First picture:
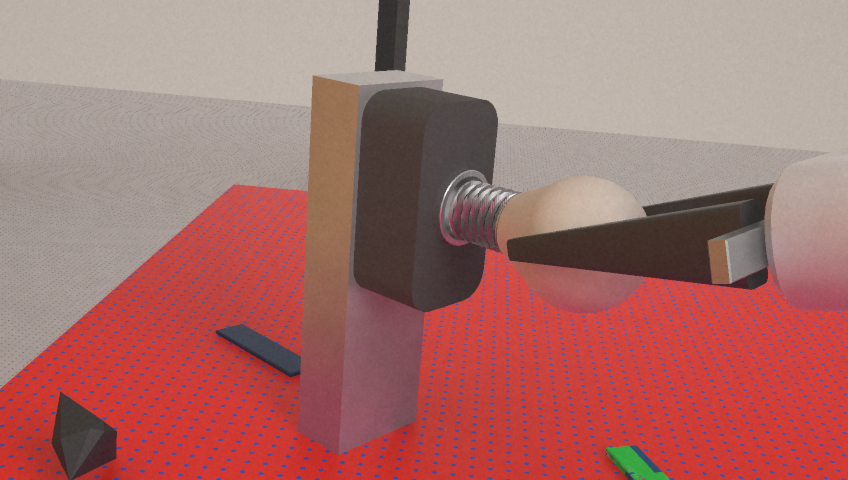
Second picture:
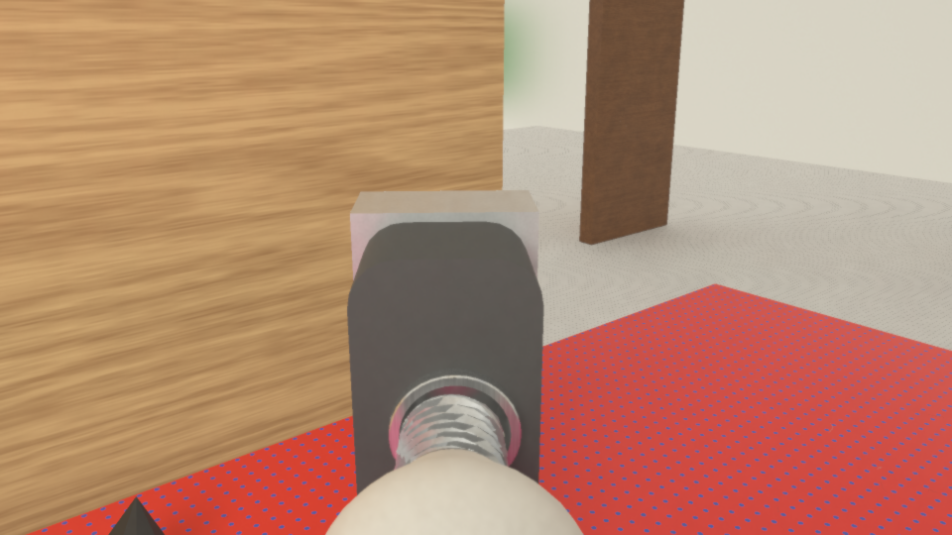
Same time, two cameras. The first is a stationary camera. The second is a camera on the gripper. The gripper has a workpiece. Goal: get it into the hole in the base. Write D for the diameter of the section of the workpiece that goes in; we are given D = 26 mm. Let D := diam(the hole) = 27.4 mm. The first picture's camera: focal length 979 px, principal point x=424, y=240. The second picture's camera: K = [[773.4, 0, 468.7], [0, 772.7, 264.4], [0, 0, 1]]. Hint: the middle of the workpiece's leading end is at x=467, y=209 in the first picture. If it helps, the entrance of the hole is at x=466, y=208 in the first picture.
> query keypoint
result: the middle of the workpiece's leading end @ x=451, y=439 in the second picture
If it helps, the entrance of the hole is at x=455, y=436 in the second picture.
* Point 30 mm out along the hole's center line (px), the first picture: x=524, y=226
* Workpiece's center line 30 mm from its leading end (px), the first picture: x=525, y=227
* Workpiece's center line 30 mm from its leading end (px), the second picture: x=452, y=514
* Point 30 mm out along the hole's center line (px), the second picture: x=457, y=510
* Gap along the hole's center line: 1.4 mm
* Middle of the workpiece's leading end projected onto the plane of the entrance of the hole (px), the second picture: x=451, y=436
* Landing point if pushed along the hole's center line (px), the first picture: x=464, y=208
